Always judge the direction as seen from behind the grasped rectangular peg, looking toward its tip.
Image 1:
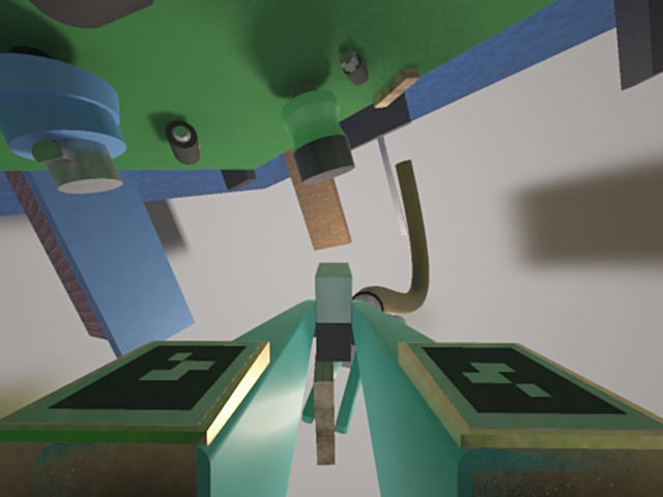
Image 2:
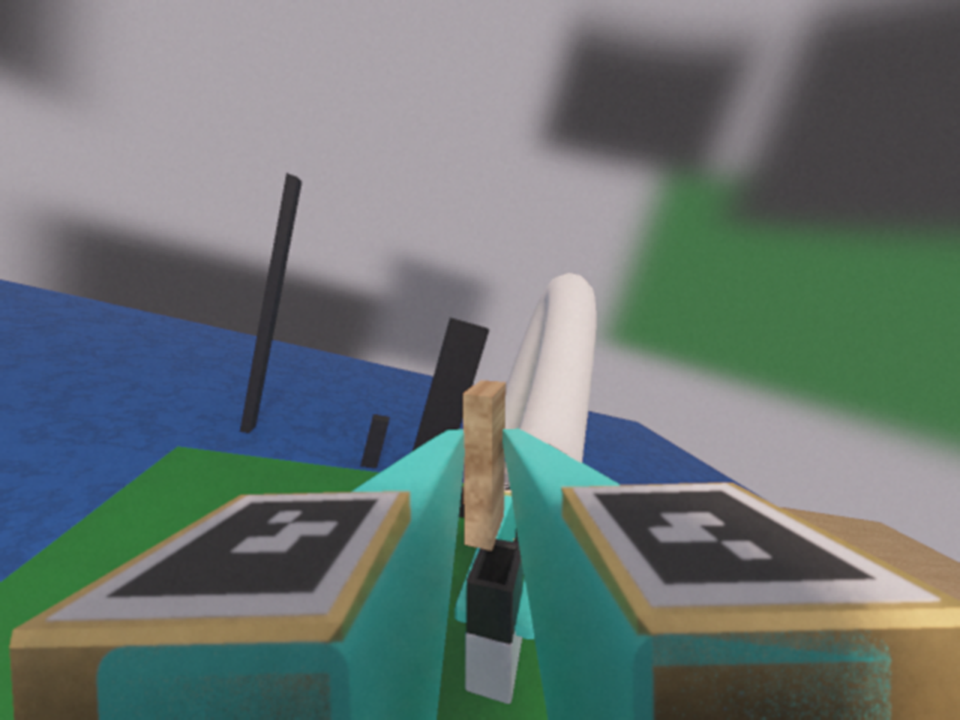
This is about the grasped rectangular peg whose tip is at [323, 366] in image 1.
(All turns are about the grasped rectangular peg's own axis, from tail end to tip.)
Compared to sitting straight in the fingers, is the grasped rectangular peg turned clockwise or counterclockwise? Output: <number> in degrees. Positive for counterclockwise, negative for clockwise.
-17
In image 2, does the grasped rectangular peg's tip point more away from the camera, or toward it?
Away
